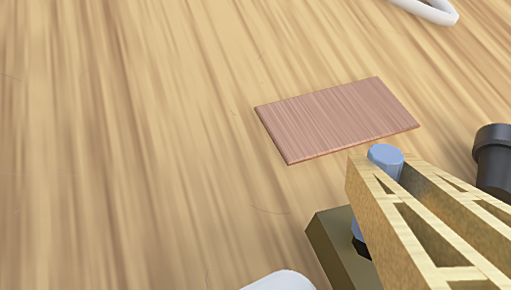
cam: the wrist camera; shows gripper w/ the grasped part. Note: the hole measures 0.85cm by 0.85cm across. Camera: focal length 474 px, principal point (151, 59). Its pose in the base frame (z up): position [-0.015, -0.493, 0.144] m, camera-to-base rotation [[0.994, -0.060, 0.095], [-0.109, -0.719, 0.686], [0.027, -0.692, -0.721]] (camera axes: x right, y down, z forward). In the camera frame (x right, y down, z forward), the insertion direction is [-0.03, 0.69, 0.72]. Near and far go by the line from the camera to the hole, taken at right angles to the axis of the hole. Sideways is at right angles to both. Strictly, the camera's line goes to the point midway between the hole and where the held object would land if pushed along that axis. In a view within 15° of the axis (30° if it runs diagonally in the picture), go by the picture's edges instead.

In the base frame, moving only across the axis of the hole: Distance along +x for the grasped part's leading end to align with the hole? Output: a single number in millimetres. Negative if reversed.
0.9
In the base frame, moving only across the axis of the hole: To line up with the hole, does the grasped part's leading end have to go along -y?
Yes
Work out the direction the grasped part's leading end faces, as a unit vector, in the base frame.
[0.05, -0.29, -0.96]
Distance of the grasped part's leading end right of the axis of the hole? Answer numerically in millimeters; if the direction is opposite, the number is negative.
-2.0
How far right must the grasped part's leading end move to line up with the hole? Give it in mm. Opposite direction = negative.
2.0
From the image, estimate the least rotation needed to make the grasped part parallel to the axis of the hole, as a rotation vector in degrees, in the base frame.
[17, 3, 0]
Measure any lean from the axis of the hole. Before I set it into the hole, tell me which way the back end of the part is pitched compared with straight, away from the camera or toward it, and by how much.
Away from the camera by 7.5°
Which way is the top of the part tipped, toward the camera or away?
away
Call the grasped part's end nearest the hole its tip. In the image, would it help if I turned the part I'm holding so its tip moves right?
No
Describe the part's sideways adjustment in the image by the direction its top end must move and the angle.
Right, 15.6°
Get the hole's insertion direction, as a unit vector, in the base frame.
[0.00, 0.00, -1.00]
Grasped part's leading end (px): (366, 233)
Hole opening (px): (368, 244)
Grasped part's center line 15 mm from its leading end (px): (376, 194)
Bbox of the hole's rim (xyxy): [352, 229, 384, 260]
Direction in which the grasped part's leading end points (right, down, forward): [0.06, 0.87, 0.49]
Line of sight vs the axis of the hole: 33.0°
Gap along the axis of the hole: 3.5 mm
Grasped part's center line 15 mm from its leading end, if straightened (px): (387, 208)
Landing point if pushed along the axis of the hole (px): (362, 238)
